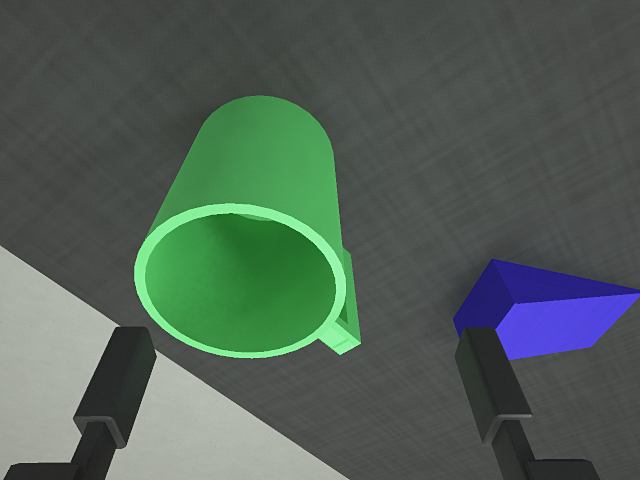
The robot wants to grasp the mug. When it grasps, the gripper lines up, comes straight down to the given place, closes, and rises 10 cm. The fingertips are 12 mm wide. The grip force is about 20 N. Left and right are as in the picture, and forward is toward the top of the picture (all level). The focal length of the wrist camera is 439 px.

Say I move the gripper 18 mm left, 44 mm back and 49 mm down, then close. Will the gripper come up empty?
No.

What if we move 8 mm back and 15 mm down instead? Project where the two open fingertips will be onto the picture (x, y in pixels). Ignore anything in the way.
(171, 321) and (441, 322)

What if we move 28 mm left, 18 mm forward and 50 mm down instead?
(104, 201) and (355, 204)

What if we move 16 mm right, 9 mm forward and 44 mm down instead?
(225, 229) and (472, 231)

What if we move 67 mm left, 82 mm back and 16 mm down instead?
(51, 440) and (261, 439)

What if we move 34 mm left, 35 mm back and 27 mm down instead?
(104, 348) and (337, 348)

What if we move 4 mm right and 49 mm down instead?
(199, 242) and (433, 243)

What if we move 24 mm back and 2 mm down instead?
(171, 385) and (443, 384)
